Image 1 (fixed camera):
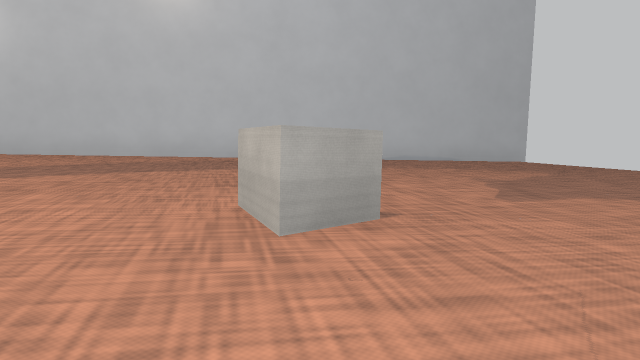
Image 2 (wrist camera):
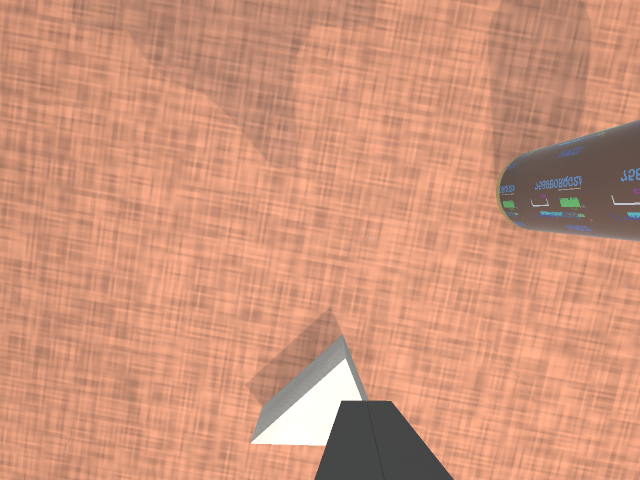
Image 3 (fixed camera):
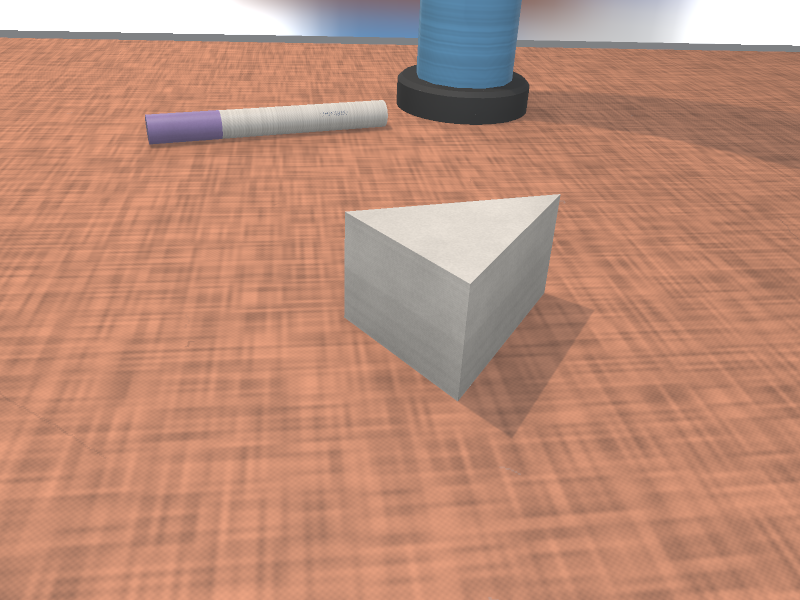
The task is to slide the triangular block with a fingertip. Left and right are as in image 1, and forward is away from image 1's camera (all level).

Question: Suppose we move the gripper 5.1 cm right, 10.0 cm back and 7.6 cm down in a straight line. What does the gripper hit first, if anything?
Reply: Nothing
